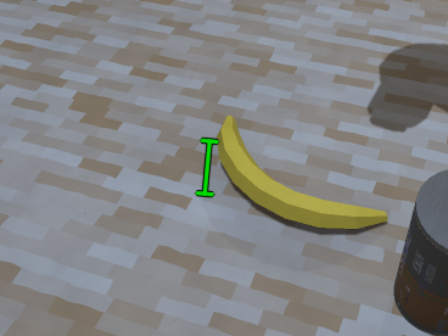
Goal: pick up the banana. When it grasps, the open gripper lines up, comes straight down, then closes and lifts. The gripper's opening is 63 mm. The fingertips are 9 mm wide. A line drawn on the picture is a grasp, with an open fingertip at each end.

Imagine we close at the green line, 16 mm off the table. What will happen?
The fingers miss it, and close on air.
